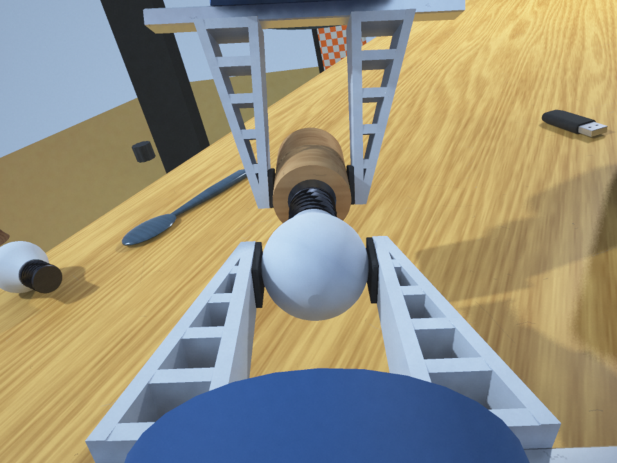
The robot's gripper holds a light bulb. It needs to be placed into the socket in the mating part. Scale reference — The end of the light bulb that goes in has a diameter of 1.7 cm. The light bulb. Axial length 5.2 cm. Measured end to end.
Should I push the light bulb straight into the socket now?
Yes. It's lined up and straight, so push it straight in.
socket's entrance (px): (312,201)
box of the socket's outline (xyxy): [287, 179, 336, 222]
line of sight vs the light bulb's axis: 28.7°
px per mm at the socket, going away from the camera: 2.4
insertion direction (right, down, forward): [-0.01, -0.53, 0.85]
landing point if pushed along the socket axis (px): (312,200)
